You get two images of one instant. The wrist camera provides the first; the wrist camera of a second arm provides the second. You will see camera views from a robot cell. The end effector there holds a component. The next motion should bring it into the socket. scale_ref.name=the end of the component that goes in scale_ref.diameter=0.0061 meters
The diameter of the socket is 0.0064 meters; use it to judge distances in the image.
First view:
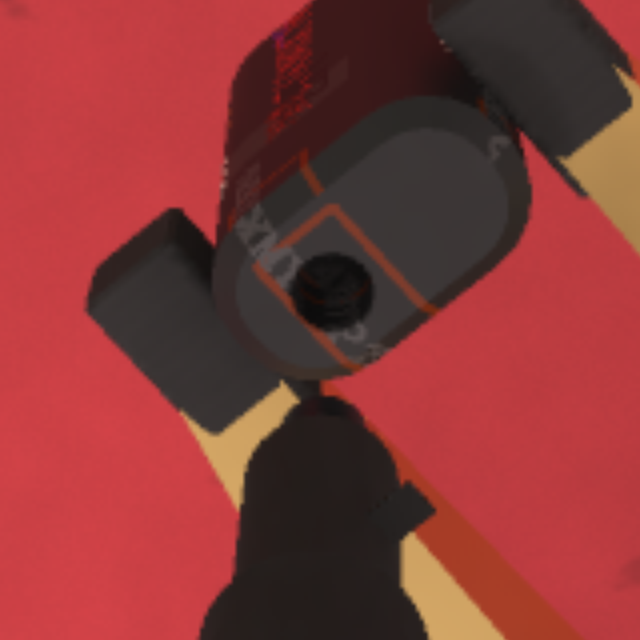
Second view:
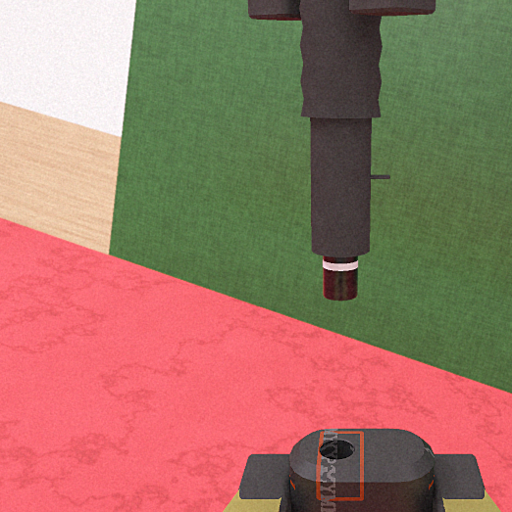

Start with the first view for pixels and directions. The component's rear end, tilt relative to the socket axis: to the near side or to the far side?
Near side

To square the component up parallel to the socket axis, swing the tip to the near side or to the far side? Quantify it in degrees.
2 degrees to the near side

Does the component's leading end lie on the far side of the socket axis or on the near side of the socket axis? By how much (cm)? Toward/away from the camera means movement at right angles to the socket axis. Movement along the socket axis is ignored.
0.23 cm to the near side

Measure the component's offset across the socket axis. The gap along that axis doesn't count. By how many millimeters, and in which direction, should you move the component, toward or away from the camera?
2.3 mm away from the camera

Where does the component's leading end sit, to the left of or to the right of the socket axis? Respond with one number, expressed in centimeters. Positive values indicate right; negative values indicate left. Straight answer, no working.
-0.07

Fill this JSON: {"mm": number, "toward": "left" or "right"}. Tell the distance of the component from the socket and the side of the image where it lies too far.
{"mm": 0.7, "toward": "left"}
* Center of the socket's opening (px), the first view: (332, 293)
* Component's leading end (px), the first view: (323, 435)
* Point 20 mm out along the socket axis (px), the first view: (334, 404)
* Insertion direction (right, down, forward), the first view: [-0.02, -0.27, 0.96]
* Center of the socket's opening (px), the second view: (336, 448)
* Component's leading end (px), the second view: (340, 295)
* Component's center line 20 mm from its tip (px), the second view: (340, 182)
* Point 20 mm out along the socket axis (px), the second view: (335, 351)
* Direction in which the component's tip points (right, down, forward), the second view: [-0.01, 0.96, 0.26]
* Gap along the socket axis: 2.97 cm
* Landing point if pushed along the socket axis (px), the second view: (342, 442)
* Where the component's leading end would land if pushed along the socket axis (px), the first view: (322, 266)

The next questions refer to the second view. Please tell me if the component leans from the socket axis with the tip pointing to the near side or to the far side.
Near side

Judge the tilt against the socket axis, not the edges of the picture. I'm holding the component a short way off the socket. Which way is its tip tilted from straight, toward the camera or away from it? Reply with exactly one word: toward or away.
toward
